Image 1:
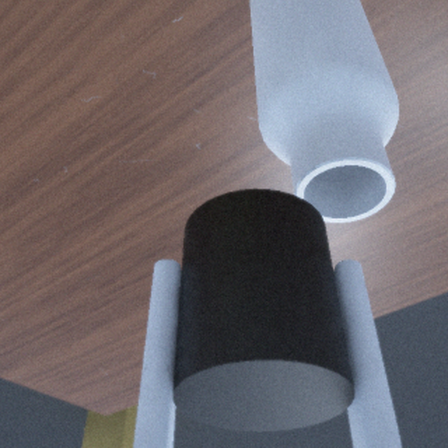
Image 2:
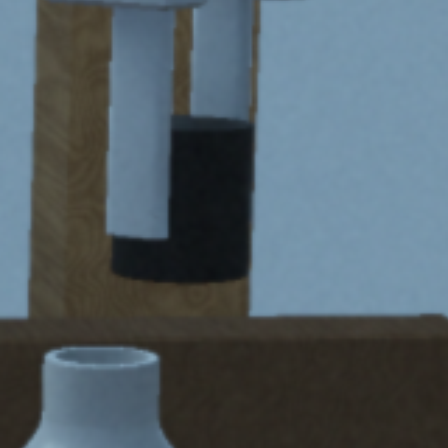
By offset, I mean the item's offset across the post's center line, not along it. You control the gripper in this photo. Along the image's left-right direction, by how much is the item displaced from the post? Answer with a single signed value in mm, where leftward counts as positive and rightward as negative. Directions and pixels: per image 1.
+16.6 mm
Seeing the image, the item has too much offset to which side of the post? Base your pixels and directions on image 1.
The left
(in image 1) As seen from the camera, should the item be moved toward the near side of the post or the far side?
far
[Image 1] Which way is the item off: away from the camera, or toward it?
toward
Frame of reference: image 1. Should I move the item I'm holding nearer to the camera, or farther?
I should move it farther.
